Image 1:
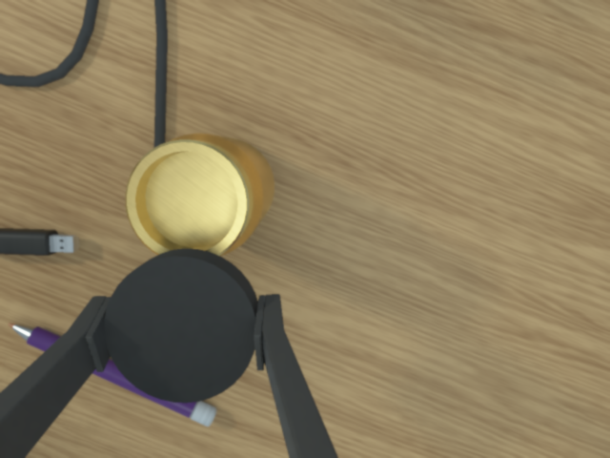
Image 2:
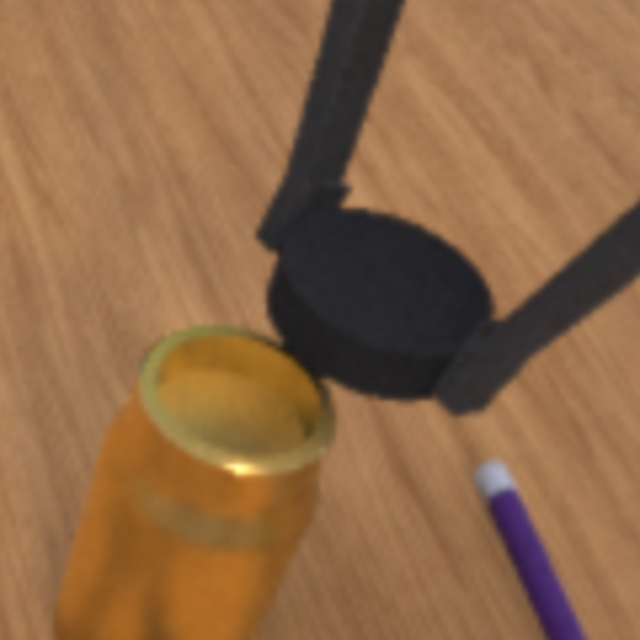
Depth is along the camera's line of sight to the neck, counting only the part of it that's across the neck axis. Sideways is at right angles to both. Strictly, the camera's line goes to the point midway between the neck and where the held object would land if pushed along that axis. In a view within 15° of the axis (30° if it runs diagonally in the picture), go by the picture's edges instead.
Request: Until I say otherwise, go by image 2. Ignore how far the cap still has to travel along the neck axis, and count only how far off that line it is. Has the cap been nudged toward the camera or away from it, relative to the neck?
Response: Away from it

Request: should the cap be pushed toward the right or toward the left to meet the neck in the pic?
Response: toward the left

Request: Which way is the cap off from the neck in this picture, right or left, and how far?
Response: Right, 20.6 mm

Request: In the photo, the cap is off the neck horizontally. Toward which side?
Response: The right side
